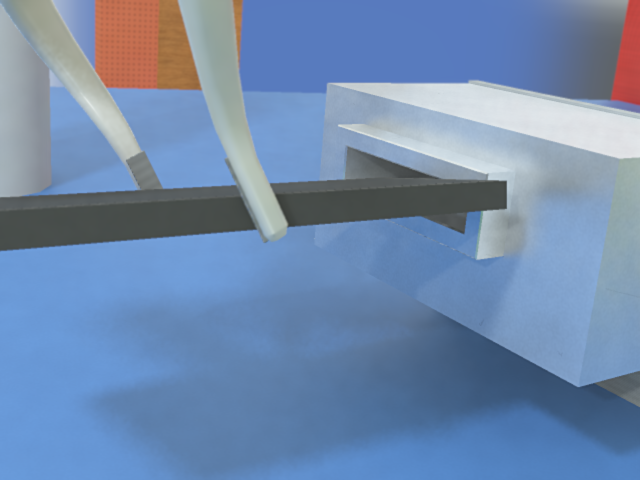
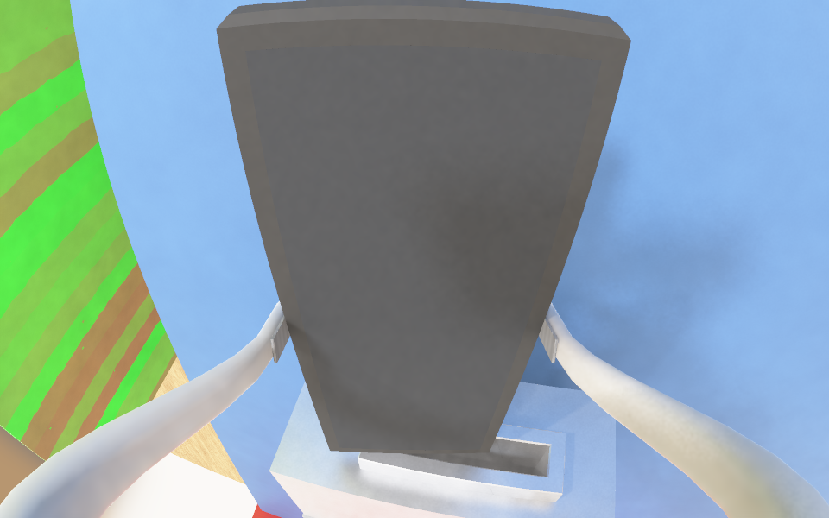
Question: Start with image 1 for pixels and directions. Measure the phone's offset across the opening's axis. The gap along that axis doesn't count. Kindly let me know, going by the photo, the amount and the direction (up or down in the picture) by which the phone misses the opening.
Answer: Down, 2.6 mm
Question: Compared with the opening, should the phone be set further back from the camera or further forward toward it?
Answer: Further back
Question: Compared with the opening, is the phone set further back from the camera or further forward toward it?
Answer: Further forward
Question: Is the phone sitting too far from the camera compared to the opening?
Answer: No
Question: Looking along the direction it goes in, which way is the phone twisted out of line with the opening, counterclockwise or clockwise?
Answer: It's twisted 12.4° counterclockwise out of line.
